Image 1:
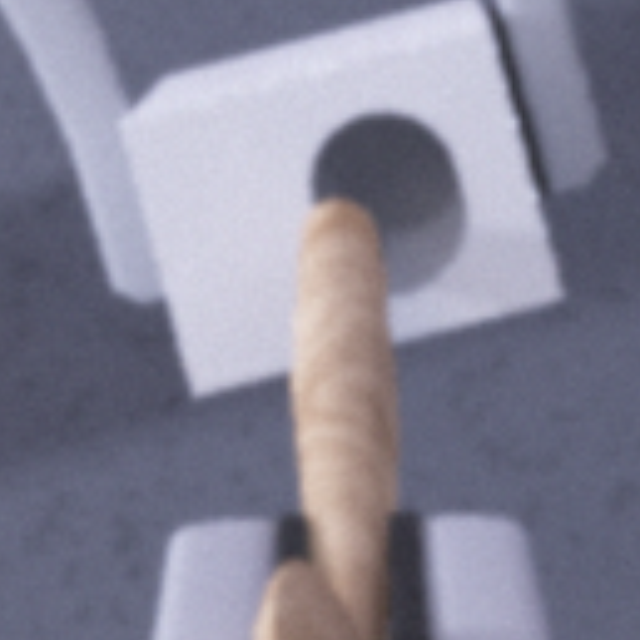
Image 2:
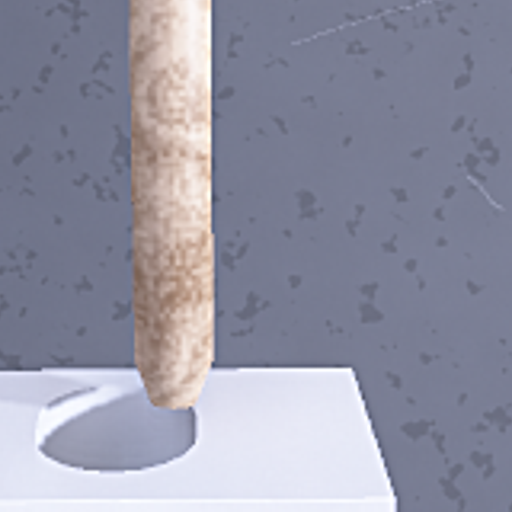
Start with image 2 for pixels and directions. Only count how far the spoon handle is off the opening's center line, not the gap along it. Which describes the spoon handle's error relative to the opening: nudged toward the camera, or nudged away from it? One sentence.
It's nudged away from the camera.

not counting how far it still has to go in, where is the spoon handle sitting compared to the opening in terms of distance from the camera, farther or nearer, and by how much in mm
farther, 2.0 mm

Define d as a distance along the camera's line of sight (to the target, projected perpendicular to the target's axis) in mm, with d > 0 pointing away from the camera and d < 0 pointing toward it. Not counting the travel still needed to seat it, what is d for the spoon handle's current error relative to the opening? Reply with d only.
2.0

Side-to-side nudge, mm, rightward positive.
-5.1 mm

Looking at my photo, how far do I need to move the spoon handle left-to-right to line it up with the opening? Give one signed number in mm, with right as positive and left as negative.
-5.1 mm

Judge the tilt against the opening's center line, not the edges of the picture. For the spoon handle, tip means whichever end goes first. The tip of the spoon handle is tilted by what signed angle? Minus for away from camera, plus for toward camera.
+6.5°

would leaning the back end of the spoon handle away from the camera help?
no

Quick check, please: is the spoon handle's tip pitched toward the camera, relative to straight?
Yes
